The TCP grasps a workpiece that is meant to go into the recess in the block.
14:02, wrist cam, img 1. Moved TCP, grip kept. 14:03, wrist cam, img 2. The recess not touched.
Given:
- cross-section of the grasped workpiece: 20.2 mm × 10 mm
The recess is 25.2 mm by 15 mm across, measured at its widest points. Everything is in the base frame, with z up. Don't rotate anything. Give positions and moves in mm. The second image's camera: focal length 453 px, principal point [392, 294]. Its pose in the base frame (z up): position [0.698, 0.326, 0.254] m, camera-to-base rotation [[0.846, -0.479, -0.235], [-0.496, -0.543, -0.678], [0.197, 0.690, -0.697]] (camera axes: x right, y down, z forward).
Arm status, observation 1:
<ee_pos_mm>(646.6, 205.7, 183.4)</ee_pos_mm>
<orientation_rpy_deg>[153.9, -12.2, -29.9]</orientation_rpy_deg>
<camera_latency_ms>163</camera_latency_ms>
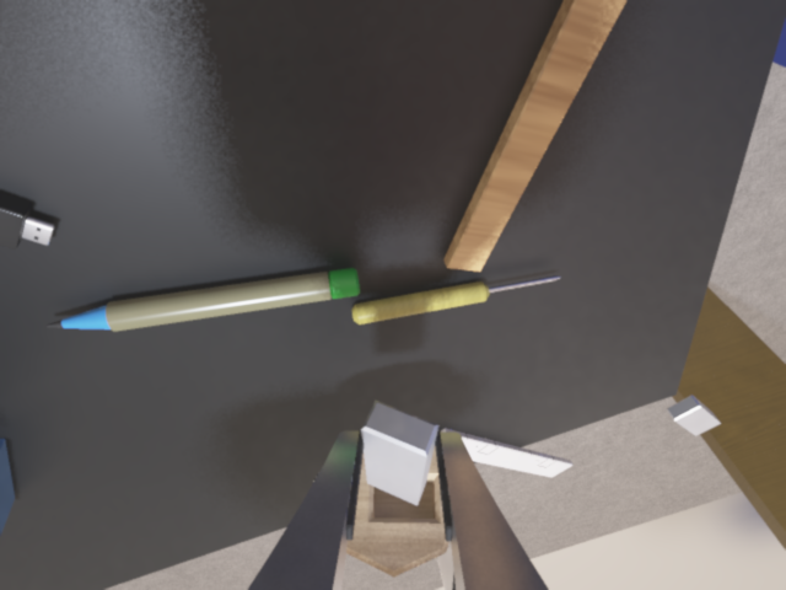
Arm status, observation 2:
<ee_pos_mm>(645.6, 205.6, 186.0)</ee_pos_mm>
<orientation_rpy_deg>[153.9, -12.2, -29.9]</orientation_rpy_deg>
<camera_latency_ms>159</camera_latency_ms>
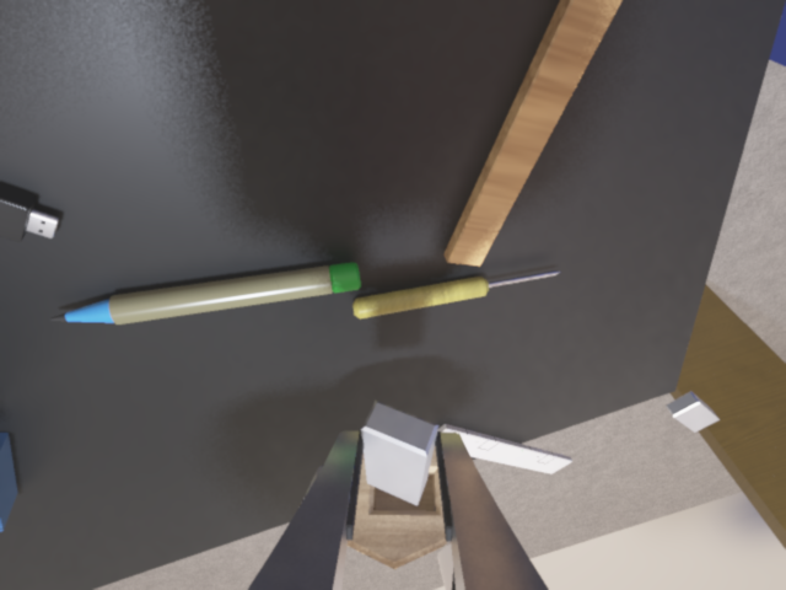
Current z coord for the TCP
186.0

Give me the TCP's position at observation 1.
(646.6, 205.7, 183.4)

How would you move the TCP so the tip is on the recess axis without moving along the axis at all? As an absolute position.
(648.2, 204.1, 186.5)

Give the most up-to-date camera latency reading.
159 ms
